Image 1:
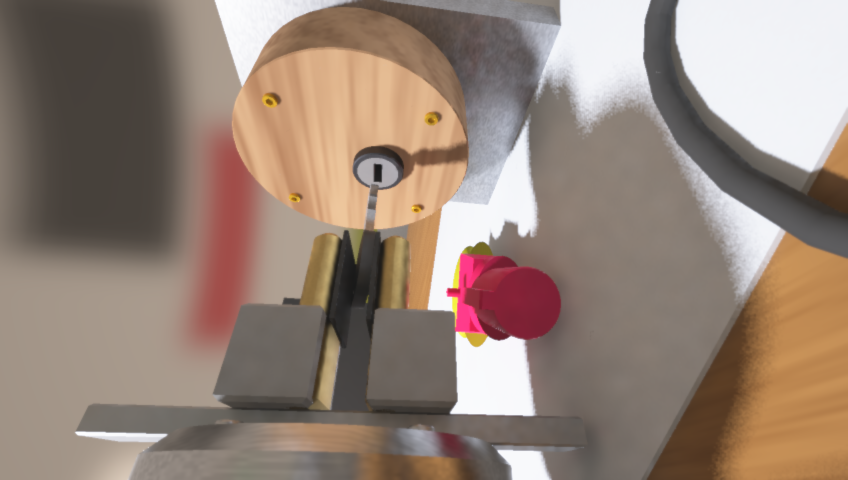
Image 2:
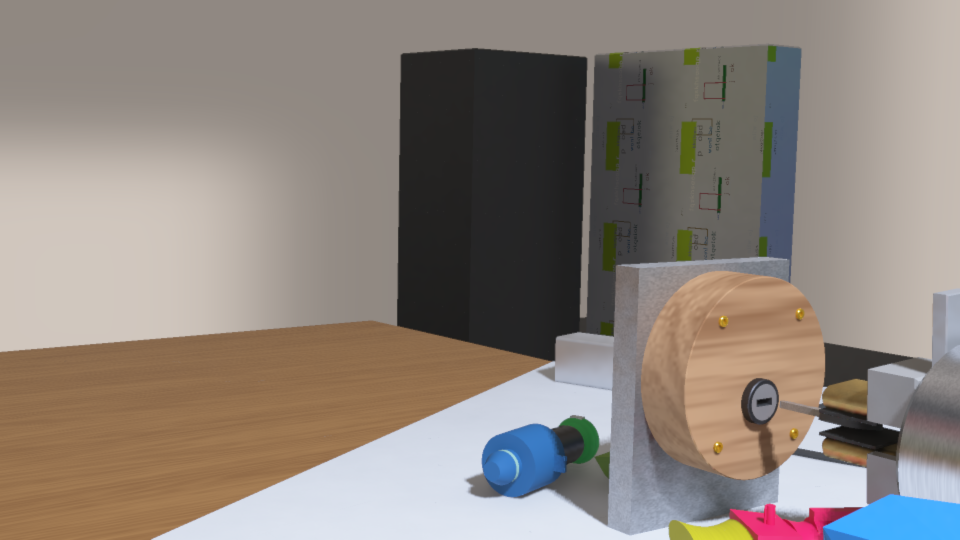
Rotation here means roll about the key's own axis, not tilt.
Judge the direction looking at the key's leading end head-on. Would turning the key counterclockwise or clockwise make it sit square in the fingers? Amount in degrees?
13° clockwise
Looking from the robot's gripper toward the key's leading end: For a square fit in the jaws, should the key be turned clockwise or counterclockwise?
Counterclockwise
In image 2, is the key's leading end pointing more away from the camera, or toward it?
Away
